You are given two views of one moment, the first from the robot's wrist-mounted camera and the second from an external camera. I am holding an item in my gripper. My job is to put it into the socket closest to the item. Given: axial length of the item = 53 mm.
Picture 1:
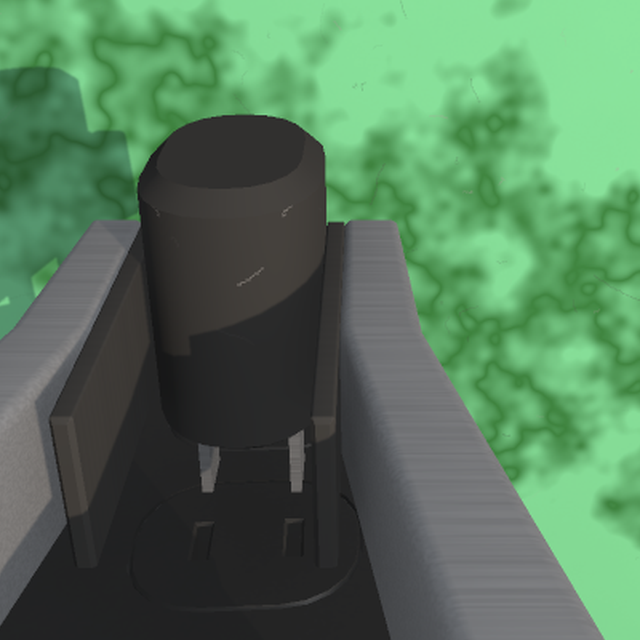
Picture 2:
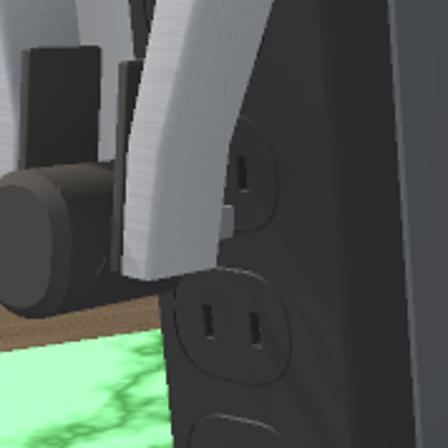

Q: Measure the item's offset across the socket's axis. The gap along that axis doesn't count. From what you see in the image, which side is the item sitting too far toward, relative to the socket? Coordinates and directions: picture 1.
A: The right
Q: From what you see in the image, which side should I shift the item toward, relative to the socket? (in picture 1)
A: The left
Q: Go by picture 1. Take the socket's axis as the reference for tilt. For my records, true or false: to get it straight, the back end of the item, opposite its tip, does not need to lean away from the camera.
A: False
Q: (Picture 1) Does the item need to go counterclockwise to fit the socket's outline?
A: Yes
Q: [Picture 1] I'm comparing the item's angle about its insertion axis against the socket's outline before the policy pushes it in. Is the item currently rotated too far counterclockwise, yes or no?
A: No.
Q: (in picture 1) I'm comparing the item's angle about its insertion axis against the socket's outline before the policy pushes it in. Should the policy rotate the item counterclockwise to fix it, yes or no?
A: Yes.
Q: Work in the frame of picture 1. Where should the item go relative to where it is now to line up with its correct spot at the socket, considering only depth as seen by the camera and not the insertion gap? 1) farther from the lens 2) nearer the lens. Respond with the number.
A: 2
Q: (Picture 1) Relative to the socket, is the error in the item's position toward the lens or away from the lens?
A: Away from the lens
